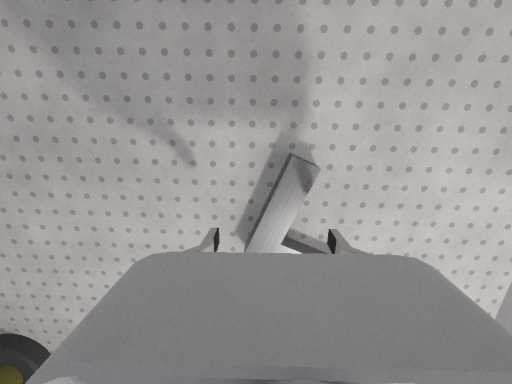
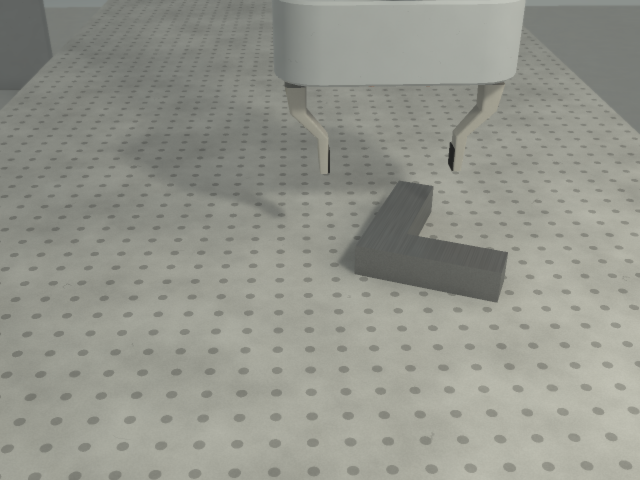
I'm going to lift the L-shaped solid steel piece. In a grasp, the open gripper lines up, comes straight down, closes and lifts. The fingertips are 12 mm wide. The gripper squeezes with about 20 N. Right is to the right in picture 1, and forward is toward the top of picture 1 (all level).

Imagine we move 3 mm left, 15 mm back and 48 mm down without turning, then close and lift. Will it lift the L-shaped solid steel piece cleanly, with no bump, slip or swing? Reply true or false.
false

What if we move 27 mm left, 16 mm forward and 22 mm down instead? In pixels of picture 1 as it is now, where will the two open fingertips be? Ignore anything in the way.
(191, 204) and (289, 205)

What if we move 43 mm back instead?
(222, 282) and (322, 283)

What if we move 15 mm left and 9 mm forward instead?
(199, 224) and (308, 225)

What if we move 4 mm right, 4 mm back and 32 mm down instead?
(230, 221) and (321, 222)

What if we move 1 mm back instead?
(219, 235) and (327, 237)
